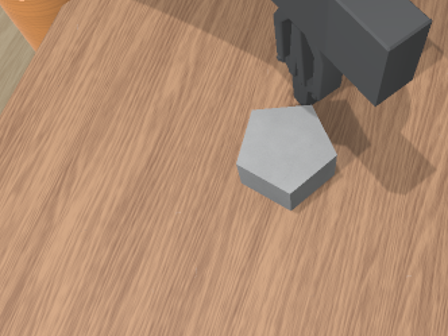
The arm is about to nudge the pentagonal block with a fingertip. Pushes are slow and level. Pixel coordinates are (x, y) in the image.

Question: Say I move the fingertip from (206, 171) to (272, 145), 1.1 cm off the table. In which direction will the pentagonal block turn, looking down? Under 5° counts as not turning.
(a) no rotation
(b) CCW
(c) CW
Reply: c
